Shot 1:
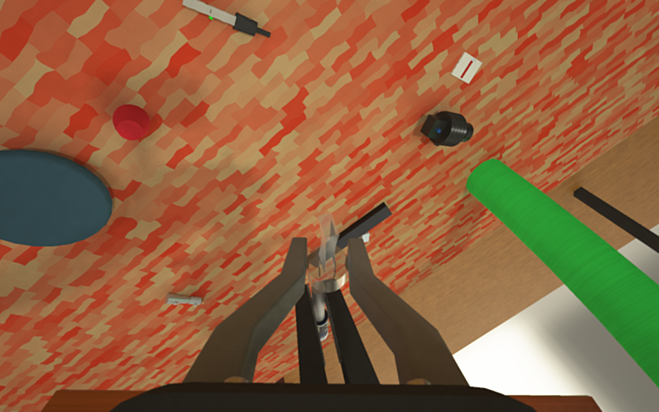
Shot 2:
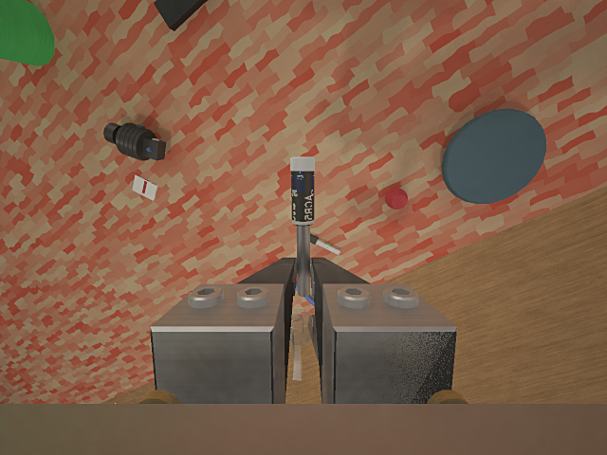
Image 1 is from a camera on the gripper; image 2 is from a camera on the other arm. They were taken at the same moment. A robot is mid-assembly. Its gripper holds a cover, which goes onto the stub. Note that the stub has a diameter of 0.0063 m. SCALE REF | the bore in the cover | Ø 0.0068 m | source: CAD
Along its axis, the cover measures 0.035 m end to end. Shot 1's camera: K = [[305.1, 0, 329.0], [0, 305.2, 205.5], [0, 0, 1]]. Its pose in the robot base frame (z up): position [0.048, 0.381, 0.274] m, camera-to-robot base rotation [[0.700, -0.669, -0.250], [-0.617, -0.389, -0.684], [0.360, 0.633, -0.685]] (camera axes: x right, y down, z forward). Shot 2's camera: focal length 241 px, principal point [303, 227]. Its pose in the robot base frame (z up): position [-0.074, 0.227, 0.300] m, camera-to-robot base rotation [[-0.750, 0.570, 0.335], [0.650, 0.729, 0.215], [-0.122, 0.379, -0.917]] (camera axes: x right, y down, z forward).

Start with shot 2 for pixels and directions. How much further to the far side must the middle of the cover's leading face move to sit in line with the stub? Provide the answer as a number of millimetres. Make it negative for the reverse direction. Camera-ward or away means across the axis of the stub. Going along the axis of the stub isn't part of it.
+0.6

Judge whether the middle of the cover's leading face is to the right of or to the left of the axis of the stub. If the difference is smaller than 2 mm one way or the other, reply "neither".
Left
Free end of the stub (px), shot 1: [318, 287]
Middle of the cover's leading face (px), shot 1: [327, 273]
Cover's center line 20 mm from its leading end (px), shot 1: [327, 248]
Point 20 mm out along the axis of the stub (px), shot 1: [317, 266]
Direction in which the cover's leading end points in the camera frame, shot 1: [-0.02, 0.63, 0.78]
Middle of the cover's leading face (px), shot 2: [296, 317]
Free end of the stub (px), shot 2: [303, 293]
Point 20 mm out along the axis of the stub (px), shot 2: [303, 328]
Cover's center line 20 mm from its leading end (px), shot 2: [297, 350]
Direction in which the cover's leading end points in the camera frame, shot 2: [-0.01, -0.97, -0.24]
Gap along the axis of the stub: 13.3 mm
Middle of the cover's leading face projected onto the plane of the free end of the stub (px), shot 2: [296, 294]
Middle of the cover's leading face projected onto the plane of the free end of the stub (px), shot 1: [326, 287]
